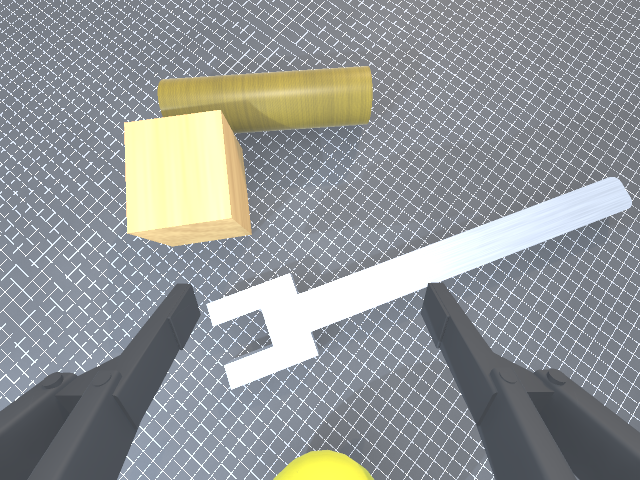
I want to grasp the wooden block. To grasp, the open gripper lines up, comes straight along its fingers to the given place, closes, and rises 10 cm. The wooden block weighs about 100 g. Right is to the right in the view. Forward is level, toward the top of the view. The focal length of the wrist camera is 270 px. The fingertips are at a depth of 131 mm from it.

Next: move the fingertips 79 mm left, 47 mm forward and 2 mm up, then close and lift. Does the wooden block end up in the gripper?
No

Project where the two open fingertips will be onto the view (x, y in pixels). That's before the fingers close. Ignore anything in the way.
[47, 204] and [264, 203]
